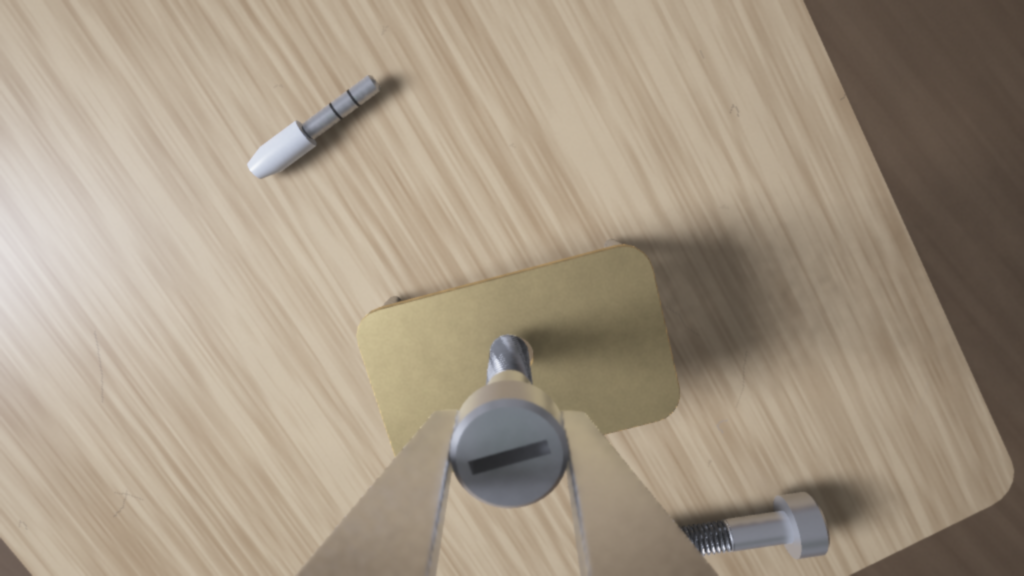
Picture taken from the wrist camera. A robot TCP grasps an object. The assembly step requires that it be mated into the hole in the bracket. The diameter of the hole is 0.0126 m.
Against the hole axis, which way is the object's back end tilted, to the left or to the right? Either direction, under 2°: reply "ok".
ok
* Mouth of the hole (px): [513, 356]
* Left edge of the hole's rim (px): [493, 356]

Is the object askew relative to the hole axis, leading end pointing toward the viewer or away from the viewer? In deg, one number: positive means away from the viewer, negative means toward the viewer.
0
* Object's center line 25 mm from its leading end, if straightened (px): [509, 381]
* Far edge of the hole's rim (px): [513, 375]
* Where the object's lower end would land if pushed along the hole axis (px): [509, 347]
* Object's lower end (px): [509, 352]

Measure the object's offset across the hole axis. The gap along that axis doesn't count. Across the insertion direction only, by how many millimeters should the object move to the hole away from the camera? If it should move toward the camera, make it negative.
+3 mm

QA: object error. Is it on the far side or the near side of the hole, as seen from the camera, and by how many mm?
Near side, 3 mm
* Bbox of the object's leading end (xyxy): [490, 334, 528, 370]

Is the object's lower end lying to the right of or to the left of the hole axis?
Left

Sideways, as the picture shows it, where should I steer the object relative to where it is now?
Further right
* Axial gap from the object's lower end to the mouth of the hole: 5 mm
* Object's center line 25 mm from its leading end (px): [509, 381]
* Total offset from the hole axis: 3 mm
